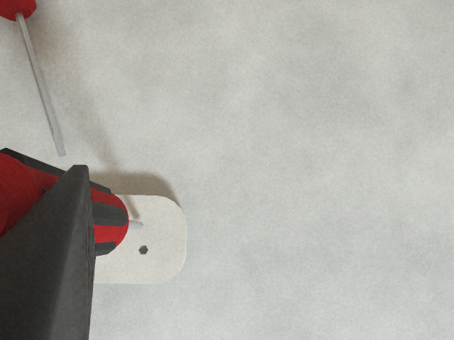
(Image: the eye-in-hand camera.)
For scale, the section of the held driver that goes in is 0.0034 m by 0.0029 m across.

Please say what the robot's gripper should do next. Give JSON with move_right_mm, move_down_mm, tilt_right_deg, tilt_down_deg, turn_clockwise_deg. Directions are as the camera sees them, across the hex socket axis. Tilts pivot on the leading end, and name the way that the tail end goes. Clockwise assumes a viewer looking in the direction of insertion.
{"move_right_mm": 1.0, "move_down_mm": 9.8, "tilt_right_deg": 1, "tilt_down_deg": 0, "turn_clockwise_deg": 1}
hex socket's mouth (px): (143, 249)
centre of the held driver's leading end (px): (139, 225)
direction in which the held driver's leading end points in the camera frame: [-0.01, 0.12, 0.99]

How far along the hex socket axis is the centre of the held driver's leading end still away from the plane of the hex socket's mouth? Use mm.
Hard to tell when looking along the axis: roughly 0 to 11 mm. A look from the side would help.
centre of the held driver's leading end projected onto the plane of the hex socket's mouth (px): (141, 225)
